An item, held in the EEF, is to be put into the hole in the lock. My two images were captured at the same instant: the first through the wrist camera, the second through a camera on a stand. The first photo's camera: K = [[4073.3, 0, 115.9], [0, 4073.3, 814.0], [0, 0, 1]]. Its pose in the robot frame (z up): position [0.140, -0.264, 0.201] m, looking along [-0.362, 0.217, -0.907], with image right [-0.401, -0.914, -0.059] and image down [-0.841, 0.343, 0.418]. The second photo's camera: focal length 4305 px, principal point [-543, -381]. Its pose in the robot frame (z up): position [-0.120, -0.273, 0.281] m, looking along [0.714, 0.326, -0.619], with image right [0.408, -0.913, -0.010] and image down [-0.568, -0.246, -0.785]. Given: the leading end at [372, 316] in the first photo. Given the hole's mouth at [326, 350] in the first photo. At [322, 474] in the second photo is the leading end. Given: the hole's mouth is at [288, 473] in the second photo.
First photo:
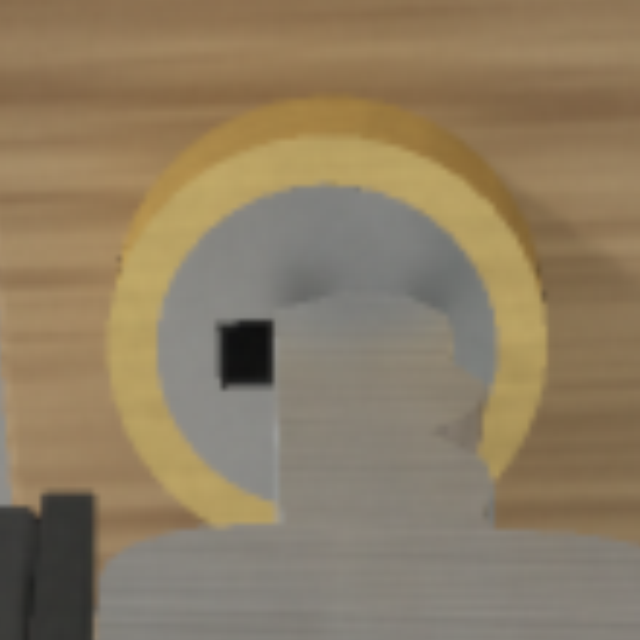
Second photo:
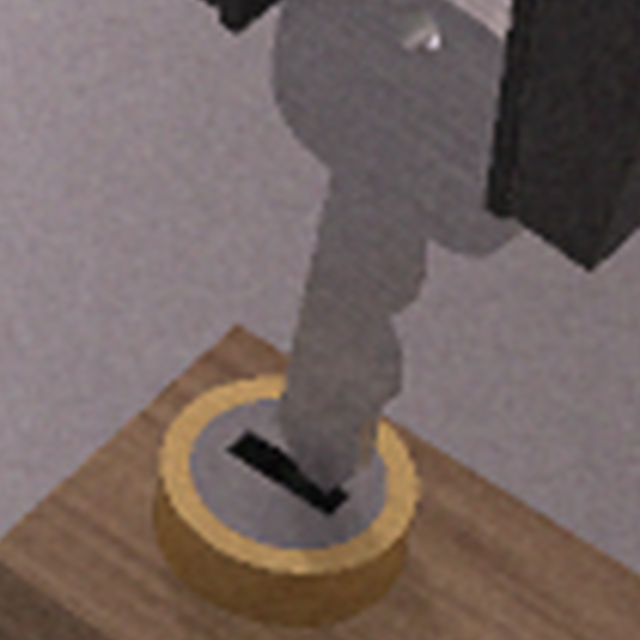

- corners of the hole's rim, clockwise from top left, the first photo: [216, 321], [433, 312], [436, 378], [220, 388]
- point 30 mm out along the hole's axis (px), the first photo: [316, 620]
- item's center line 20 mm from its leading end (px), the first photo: [389, 475]
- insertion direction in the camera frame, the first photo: [0.06, -0.42, 0.91]
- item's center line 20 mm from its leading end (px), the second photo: [366, 289]
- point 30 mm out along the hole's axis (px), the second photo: [337, 184]
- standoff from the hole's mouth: 0 mm
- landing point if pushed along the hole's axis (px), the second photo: [322, 476]
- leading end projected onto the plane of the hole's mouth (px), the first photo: [372, 315]
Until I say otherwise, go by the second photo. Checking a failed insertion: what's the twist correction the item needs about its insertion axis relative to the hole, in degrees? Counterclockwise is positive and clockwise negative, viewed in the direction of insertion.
5°
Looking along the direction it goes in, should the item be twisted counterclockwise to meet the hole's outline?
Yes.
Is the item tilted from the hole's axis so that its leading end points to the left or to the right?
left
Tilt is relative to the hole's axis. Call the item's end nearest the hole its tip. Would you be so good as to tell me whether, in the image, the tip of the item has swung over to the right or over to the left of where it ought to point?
It has swung 2° over to the left.
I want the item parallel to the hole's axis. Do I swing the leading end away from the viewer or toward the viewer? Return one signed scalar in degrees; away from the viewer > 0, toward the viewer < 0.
0
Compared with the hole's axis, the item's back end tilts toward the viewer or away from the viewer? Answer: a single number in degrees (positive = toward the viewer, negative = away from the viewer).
0
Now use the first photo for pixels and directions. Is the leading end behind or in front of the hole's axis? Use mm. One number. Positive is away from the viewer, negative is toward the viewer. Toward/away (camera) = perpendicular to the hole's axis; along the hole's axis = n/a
-2
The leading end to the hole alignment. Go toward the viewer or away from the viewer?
away
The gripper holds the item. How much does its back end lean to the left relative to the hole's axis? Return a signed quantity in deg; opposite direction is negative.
-2
